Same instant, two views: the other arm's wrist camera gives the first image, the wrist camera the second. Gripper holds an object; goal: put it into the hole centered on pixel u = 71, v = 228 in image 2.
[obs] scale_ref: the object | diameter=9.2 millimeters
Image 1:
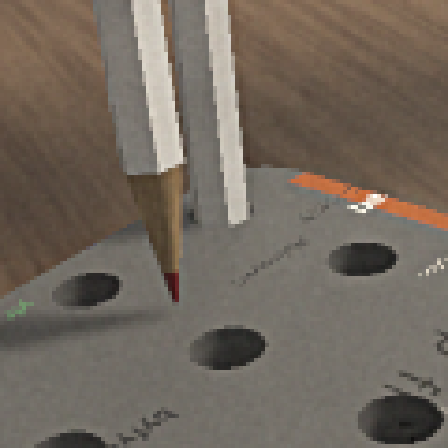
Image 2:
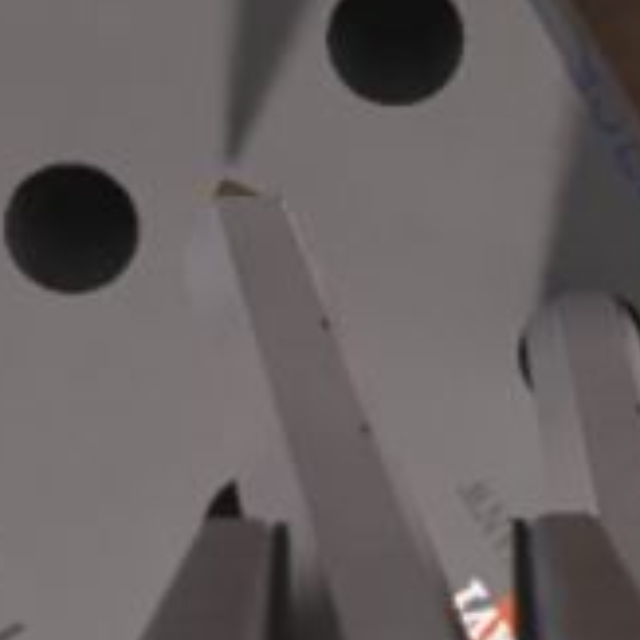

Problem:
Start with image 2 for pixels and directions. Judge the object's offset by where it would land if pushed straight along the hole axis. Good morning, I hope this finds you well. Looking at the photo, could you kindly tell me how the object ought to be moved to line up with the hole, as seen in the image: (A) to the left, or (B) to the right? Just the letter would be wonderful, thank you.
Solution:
A
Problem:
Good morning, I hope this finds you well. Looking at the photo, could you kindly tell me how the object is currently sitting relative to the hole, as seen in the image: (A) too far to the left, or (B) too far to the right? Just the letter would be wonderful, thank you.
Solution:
B
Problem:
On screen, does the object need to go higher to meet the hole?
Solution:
No
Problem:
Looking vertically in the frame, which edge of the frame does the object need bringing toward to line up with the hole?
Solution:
The bottom edge
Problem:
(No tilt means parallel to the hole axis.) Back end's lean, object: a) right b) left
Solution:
a
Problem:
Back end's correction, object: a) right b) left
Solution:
b
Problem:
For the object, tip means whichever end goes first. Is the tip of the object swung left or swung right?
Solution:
It's swung left.
